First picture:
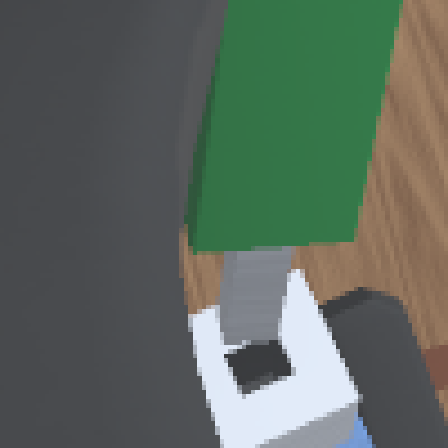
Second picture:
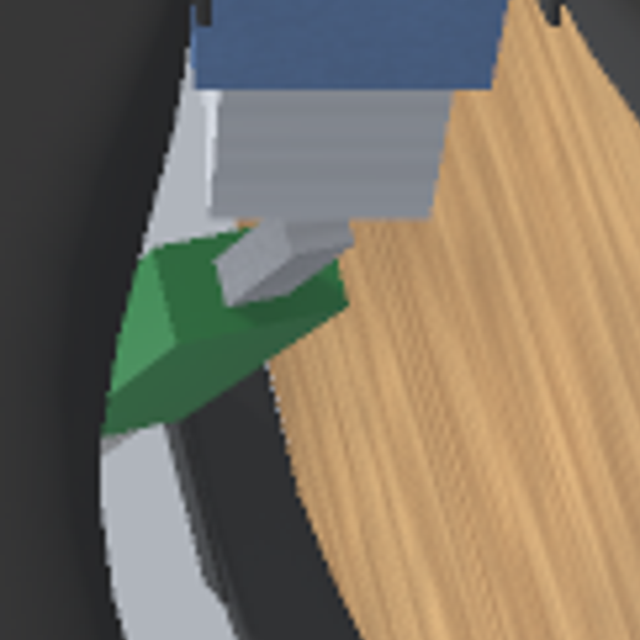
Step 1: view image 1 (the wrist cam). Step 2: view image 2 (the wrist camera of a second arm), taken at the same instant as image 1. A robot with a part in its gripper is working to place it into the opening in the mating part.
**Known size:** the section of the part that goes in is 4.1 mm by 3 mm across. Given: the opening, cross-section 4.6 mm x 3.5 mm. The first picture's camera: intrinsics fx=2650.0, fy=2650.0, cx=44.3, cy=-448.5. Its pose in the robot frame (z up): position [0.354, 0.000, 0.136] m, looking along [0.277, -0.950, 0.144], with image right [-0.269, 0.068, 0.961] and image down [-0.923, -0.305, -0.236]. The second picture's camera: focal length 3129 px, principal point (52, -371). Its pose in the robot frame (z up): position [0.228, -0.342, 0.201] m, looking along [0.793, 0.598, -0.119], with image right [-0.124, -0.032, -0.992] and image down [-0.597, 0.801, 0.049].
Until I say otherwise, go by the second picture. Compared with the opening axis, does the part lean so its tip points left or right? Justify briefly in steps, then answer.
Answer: Tip at (317, 225)
50 mm back along its center line: (121, 377)
If it were straight, that would be at (271, 574)
The difference has a component of 175.6 px left
At about 13.89 px/mm, that's 175.6 / 13.89 = 12.6 mm
Its tail end leans asin(12.6 / 50) = 15° that way, so its tip points right
Answer: right
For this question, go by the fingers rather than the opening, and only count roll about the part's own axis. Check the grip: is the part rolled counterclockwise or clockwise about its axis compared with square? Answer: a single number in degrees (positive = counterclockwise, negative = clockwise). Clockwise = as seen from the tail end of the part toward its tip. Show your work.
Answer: Across its tip, its midline runs from (310, 200) to (324, 250)
Square in the fingers, that would run from (307, 201) to (327, 249)
So it's rolled about 8° counterclockwise
Answer: +8
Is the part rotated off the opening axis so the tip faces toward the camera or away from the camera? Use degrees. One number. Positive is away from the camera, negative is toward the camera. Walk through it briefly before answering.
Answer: Tip at (317, 225)
50 mm back along its center line: (121, 377)
If it were straight, that would be at (271, 574)
The difference has a component of 152.6 px away from the camera
At about 12.97 px/mm, that's 152.6 / 12.97 = 11.8 mm
Its tail end leans asin(11.8 / 50) = 14° that way, so its tip points toward the camera
Answer: -14
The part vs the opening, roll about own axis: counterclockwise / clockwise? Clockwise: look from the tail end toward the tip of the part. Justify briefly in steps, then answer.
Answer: Across its tip, its midline runs from (310, 200) to (324, 250)
Matched to the opening, that would run from (317, 200) to (317, 250)
So it's rolled about 16° clockwise
Answer: clockwise
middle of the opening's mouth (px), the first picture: (259, 364)
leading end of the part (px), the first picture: (246, 326)
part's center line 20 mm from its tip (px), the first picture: (272, 165)
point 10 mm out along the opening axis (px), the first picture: (262, 334)
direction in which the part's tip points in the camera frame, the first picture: [-0.04, 0.75, 0.66]
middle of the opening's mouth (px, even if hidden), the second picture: (314, 133)
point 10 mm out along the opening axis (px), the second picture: (303, 222)
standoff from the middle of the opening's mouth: 11.6 mm
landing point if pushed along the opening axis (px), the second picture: (330, 122)
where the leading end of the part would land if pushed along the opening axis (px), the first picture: (244, 361)
